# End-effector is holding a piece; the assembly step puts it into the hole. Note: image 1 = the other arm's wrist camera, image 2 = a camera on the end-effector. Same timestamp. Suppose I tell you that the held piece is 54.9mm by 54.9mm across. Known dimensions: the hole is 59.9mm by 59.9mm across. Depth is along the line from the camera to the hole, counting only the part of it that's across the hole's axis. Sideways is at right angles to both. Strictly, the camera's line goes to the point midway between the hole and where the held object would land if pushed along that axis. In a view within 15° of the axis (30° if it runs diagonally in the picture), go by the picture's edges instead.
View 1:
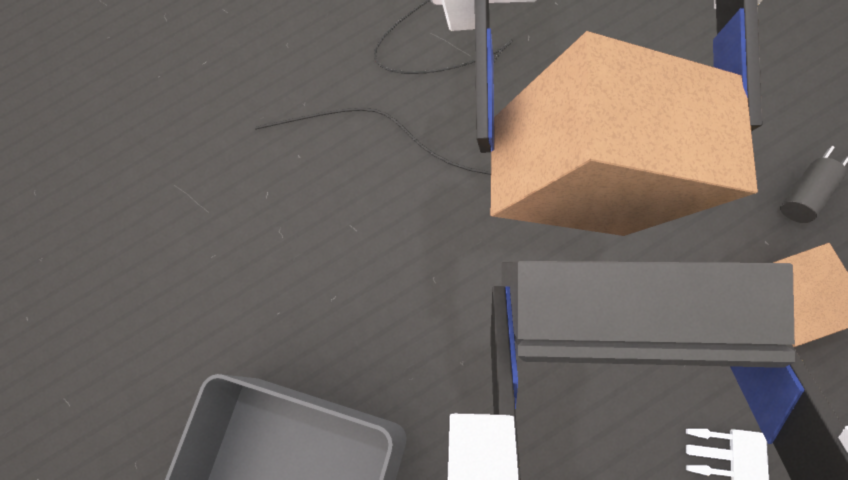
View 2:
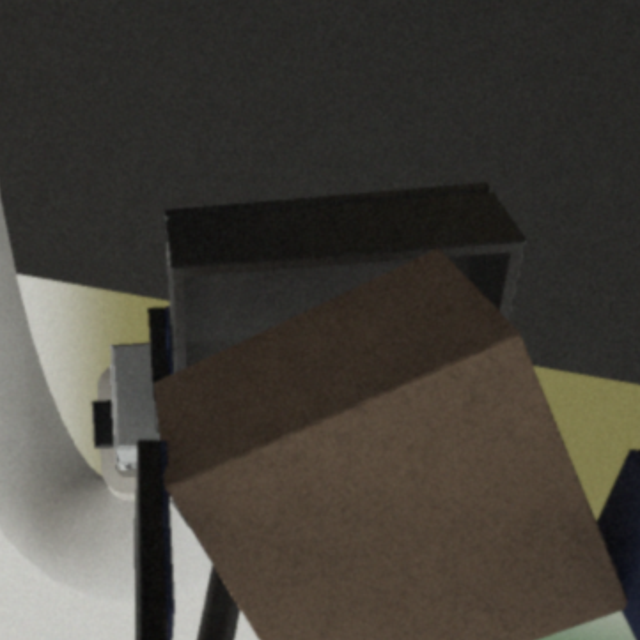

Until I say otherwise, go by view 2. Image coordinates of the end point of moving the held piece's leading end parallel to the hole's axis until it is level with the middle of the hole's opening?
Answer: (331, 377)
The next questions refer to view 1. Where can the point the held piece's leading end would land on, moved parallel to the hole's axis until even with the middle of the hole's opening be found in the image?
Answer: (611, 262)
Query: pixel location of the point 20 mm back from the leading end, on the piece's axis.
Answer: (608, 145)
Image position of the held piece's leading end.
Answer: (610, 205)
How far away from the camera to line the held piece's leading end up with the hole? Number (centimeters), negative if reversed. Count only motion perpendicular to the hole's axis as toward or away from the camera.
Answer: -0.26
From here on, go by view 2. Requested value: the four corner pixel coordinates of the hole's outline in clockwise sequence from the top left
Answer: (183, 276), (511, 252), (464, 484), (191, 496)
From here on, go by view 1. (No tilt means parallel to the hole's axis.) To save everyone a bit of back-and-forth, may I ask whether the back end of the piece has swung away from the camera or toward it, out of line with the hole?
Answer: Away
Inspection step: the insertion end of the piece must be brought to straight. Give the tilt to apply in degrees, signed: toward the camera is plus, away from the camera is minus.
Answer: -11°
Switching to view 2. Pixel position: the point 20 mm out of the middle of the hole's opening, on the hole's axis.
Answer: (353, 453)
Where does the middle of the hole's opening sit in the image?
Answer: (333, 388)
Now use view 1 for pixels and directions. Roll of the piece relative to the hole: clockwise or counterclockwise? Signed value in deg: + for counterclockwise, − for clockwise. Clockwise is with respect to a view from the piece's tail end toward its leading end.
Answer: 24
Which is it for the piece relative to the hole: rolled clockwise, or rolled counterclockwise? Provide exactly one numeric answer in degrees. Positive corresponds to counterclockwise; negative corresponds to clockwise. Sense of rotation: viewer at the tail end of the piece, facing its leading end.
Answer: 24
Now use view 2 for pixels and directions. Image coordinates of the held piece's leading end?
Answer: (348, 433)
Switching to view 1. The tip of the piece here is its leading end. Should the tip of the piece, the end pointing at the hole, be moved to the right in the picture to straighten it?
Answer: No
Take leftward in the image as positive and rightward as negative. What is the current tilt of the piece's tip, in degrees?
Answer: -2°
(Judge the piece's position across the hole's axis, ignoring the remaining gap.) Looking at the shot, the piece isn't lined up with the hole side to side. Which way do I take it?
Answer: Right
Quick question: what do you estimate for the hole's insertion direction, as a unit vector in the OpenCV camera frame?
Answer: [-0.01, 1.00, -0.05]
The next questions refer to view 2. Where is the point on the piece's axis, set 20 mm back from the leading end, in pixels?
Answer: (375, 491)
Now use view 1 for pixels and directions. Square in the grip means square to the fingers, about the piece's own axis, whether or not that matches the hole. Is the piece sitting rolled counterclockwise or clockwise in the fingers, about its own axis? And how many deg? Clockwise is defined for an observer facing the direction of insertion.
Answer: 29° counterclockwise
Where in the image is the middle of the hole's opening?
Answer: (616, 262)
